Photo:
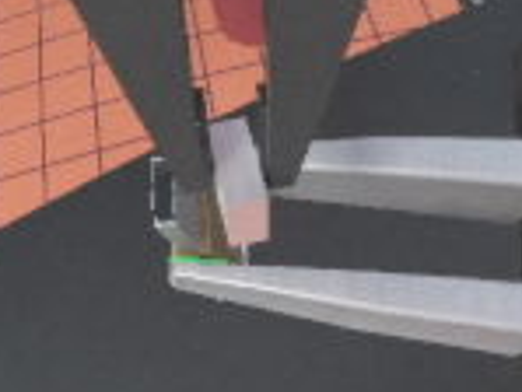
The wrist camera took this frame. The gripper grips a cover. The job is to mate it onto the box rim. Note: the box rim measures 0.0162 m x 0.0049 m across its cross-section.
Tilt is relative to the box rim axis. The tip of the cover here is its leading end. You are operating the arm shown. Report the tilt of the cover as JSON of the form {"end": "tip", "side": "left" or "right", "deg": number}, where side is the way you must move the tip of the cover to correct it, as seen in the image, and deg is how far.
{"end": "tip", "side": "right", "deg": 7}

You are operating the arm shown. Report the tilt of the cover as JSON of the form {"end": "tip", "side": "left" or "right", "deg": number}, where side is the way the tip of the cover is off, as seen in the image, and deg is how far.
{"end": "tip", "side": "left", "deg": 7}

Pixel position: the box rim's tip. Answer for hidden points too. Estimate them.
(162, 190)

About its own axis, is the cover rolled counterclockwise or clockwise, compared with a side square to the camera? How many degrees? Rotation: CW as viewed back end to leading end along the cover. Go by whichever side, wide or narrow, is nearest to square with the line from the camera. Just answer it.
Counterclockwise, 9°

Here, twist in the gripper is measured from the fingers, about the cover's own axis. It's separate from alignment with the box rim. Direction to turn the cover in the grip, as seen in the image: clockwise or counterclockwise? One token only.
clockwise

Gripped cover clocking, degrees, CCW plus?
+9°

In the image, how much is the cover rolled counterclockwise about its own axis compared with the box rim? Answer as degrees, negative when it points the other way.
9

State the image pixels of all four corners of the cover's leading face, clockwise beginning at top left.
(210, 170), (247, 163), (268, 240), (230, 248)

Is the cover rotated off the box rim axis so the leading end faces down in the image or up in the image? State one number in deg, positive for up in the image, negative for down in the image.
-15

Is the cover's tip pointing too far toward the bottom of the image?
Yes

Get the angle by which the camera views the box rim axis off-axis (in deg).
22°

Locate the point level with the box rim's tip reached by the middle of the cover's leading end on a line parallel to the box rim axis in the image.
(242, 209)

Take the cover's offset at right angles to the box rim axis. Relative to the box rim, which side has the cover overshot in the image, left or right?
Right

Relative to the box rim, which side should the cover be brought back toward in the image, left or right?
Left

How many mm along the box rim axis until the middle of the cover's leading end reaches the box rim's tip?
4.3 mm

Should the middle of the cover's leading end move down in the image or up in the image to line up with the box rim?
Up

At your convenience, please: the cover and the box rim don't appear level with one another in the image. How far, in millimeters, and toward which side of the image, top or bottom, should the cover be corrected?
Toward the top, 5.3 mm

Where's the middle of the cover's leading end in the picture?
(239, 204)
